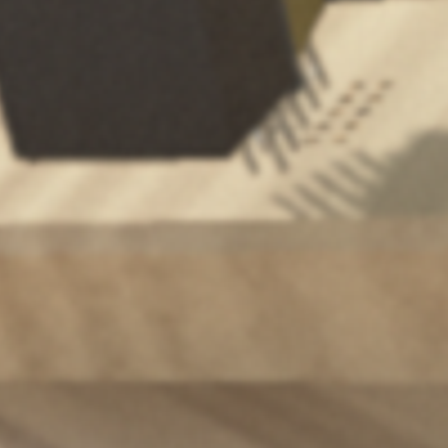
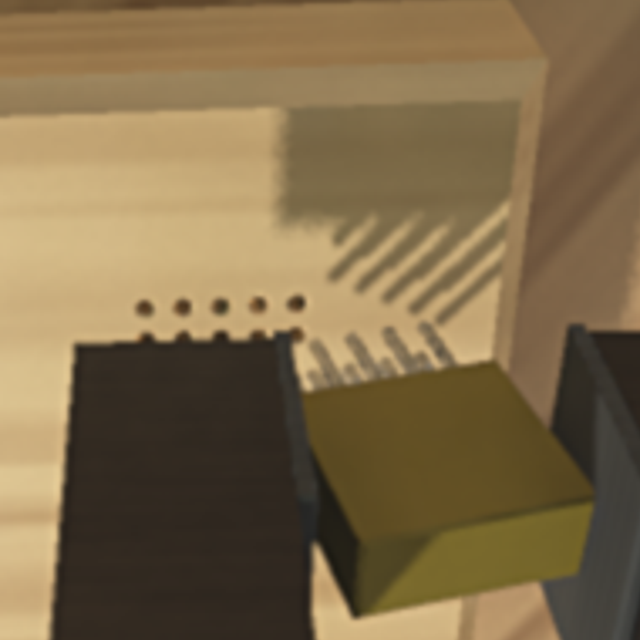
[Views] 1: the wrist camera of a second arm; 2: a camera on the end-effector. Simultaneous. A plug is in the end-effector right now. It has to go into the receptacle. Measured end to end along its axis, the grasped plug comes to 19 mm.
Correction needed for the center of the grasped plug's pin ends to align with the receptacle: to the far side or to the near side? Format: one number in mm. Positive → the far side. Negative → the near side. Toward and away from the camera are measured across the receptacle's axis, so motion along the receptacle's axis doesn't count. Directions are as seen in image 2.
-2
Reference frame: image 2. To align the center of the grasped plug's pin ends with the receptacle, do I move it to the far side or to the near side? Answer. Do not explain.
near side
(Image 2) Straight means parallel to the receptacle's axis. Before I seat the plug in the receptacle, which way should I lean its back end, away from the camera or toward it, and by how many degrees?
Toward the camera, by 5 degrees.
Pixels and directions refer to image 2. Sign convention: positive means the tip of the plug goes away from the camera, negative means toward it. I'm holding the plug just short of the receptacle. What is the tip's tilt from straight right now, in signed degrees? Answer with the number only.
-5
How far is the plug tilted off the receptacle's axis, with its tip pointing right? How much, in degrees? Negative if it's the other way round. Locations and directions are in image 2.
-13
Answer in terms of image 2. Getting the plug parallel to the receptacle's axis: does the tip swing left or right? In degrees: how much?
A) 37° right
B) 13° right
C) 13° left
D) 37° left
B
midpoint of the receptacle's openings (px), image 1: (349, 111)
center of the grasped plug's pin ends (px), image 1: (291, 129)
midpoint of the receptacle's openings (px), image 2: (221, 322)
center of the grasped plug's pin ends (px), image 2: (350, 353)
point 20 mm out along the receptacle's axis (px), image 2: (238, 522)
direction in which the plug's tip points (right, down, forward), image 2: [-0.25, -0.55, 0.80]
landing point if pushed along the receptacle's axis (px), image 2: (345, 332)
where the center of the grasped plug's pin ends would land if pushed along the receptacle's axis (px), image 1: (297, 158)
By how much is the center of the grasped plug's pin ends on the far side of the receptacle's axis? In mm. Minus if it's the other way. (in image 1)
-7
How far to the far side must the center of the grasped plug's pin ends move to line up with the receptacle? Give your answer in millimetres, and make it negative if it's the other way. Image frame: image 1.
7
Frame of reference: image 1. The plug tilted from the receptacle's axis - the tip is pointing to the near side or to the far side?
far side
